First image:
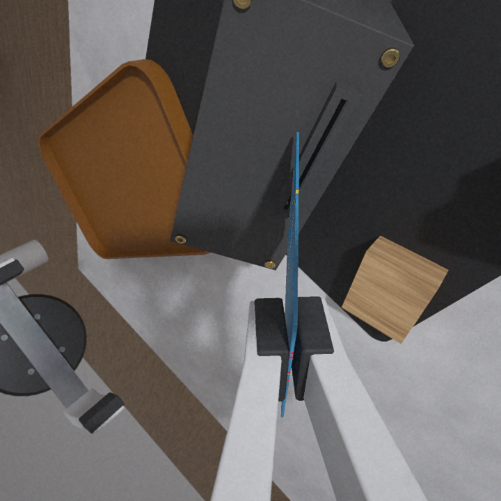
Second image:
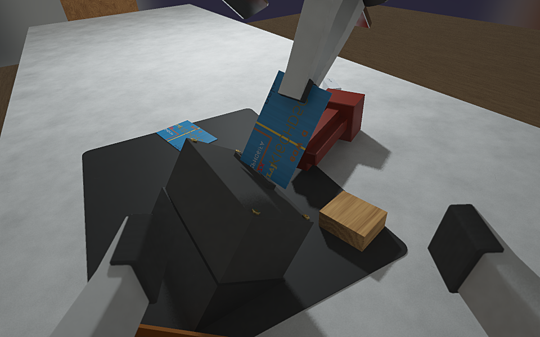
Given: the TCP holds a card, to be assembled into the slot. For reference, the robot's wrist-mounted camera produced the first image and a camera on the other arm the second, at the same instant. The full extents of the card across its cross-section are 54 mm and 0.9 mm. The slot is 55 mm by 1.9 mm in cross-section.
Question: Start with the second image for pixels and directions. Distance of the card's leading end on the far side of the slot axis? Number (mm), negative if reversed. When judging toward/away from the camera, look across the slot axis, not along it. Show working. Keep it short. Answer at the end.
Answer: The second image: tip at (261, 173), slot at (254, 167)
The first image: tip at (292, 189), slot at (310, 162)
Let g be the gap along the axis, d the offset away from the second image's camera, and s the offset to the right in the second image
s ≈ 8.3 mm
In the second image it looks -2.3 mm out along the axis: 0.96 g + 0.28 d = -2.3
In the first image it looks -8.0 mm across the axis (right is positive): 0.92 d + 0.38 s = -8.0
Solving: g = 1.1 mm, d = -12.1 mm
So: -12.1
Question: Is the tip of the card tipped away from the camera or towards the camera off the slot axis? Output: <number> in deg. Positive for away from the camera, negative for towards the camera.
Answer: -1
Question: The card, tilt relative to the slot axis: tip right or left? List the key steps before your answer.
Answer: Tip at (261, 173)
50 mm back along its center line: (285, 121)
If it were straight, that would be at (287, 122)
The difference has a component of 1.9 px left
At about 1.19 px/mm, that's 1.9 / 1.19 = 1.6 mm
Its tail end leans asin(1.6 / 50) = 2° that way, so its tip points right
So: Right
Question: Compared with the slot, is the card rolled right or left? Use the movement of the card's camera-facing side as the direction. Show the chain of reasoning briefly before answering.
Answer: Across its tip, its midline runs from (241, 160) to (284, 188)
Matched to the slot, that would run from (247, 161) to (278, 188)
So it's rolled about 19° right
So: Right
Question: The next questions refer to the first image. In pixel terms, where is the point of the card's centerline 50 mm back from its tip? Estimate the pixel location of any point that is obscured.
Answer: (290, 278)
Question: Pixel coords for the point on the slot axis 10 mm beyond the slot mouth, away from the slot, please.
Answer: (311, 177)
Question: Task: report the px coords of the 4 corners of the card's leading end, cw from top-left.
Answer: (296, 135), (298, 135), (289, 232), (287, 232)
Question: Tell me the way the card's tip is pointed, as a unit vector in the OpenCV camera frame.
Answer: [0.10, -0.72, 0.69]
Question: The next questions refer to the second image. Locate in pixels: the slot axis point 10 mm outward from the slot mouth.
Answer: (259, 157)
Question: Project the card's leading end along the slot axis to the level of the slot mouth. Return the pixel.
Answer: (261, 174)
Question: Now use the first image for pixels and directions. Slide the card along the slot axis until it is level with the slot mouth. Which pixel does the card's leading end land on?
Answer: (292, 188)
